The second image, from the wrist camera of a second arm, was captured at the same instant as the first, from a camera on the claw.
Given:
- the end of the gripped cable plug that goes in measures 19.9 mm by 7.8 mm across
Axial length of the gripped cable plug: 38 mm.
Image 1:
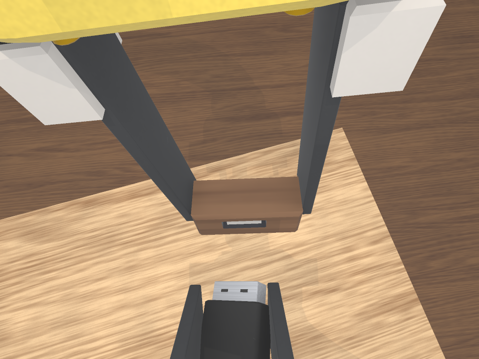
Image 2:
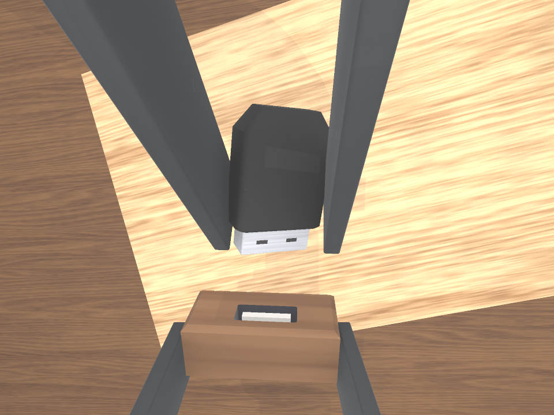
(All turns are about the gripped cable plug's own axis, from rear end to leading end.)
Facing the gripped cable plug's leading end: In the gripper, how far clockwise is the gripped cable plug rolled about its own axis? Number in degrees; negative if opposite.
29
